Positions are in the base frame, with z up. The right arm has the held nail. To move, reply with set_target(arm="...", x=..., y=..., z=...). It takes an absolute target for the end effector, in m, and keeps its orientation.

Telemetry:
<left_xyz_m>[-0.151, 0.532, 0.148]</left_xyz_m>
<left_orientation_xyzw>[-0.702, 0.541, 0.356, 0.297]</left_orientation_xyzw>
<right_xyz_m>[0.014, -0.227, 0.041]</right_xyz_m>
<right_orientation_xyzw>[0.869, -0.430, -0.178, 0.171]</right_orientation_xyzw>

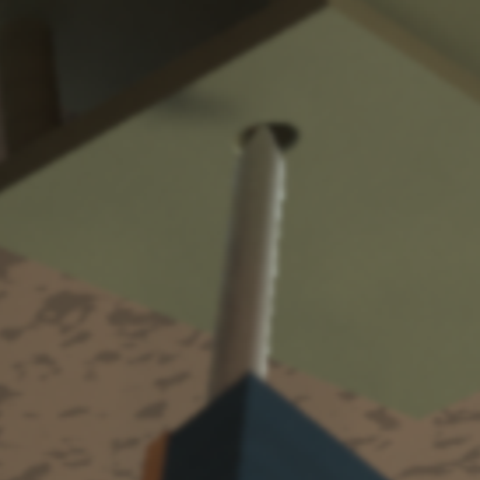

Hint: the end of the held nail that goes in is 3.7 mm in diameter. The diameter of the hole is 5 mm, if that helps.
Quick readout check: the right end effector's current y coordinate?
-0.227

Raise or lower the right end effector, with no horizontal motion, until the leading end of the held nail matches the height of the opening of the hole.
set_target(arm="right", x=0.014, y=-0.227, z=0.040)
